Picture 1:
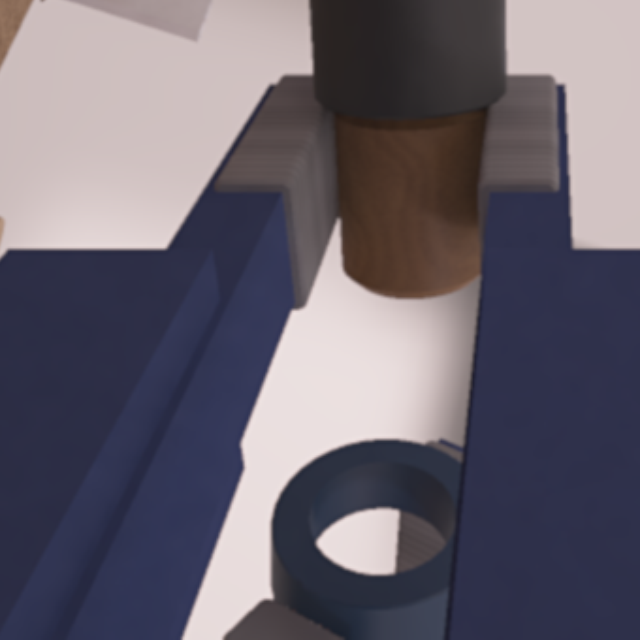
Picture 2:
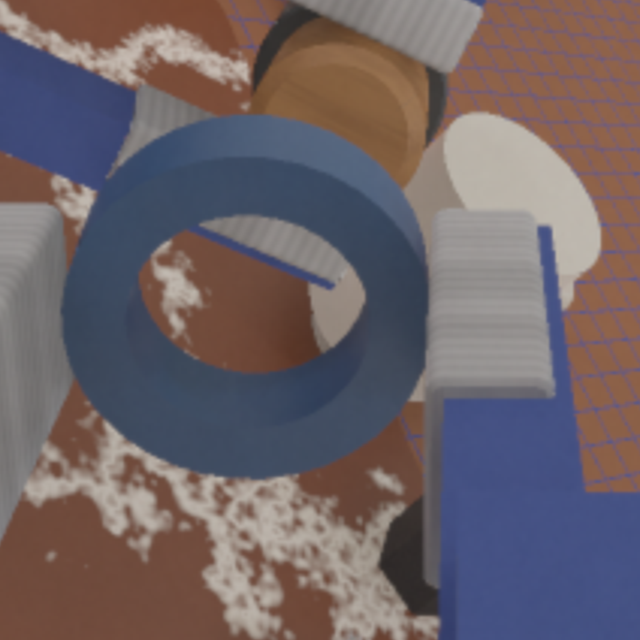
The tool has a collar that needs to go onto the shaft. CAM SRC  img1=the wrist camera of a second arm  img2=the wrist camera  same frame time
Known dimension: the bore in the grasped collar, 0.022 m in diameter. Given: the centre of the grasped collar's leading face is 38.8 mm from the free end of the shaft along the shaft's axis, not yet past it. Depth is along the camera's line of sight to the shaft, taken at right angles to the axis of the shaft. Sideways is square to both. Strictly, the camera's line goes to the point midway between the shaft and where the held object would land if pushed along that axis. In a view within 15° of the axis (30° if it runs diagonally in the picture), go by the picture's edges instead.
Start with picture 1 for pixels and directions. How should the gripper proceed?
Tilt the collar's back end 5.1° to the right and 8.5° nearer to the camera, pivoting on its leading end. Shift the collar 6.4 mm to the right and 1.4 mm further from the camera. Then slide it straight on.
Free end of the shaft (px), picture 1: (417, 272)
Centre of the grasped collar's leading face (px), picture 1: (383, 514)
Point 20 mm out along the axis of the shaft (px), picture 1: (421, 395)
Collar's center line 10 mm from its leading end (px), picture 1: (380, 563)
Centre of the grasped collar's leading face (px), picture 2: (254, 274)
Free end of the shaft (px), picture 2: (334, 136)
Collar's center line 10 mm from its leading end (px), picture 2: (248, 325)
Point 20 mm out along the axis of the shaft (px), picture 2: (320, 180)
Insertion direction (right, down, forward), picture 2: [-0.01, -0.26, 0.97]
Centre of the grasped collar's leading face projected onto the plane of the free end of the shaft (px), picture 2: (294, 171)
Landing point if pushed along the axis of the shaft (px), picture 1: (373, 279)

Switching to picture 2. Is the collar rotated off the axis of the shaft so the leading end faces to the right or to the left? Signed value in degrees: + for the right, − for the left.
-6.6

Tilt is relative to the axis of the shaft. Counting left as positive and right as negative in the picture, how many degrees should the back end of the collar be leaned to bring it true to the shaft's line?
6.6°
